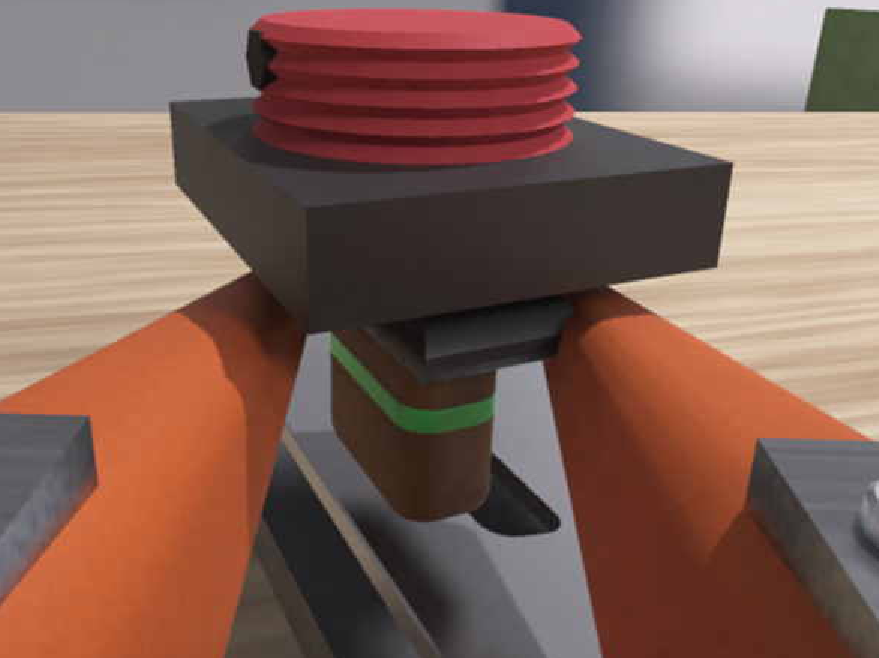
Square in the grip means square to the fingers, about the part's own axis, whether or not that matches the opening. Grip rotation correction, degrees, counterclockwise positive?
-26.8°
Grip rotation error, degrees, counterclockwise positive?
+26.8°
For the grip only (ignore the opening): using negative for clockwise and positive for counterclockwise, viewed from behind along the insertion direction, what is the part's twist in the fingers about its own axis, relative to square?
26.8°
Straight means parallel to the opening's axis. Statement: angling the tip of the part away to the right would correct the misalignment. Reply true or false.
false
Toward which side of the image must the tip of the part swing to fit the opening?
Left
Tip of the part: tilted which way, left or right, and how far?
7.3° to the right
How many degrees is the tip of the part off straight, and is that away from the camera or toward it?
5.5°, away from the camera
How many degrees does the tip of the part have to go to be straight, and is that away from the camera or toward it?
5.5°, toward the camera
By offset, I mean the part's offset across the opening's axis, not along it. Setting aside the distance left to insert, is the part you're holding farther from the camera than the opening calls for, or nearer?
Nearer
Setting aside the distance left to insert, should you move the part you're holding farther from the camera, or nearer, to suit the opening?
Farther
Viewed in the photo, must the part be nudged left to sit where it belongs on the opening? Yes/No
No
